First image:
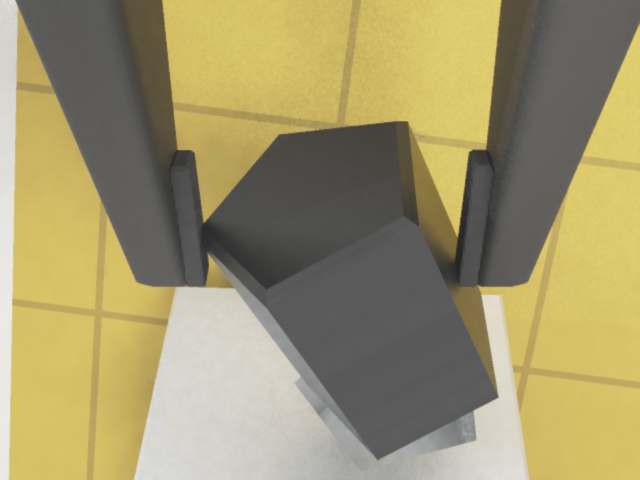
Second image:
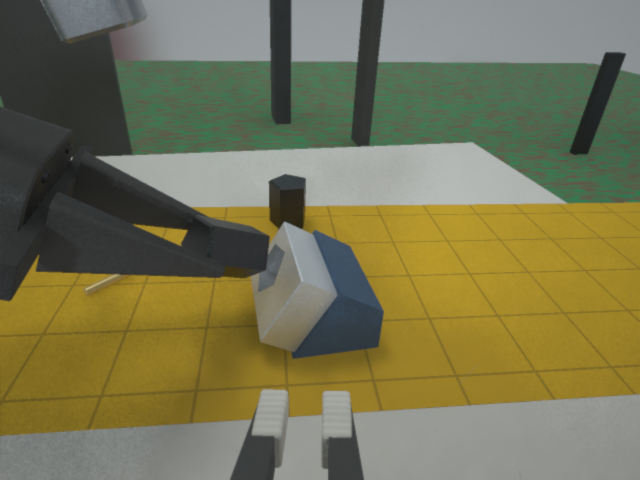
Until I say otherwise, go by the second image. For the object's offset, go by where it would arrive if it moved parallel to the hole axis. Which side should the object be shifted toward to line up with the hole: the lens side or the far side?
the far side

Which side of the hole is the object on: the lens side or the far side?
the lens side

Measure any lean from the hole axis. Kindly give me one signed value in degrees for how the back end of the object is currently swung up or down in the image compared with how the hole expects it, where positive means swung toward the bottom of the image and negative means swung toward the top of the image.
+11°

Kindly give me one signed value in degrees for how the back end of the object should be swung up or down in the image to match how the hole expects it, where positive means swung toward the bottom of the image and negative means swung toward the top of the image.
-11°

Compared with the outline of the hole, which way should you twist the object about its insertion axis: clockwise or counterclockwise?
Twist it clockwise.

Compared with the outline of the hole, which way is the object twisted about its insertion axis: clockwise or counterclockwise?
It's twisted counterclockwise.

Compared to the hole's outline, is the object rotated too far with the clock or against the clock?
against

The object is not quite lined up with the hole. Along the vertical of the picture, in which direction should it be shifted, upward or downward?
Downward

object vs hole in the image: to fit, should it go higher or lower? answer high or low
low

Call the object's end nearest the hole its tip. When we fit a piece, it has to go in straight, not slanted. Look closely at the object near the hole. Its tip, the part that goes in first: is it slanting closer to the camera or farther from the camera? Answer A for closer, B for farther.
B
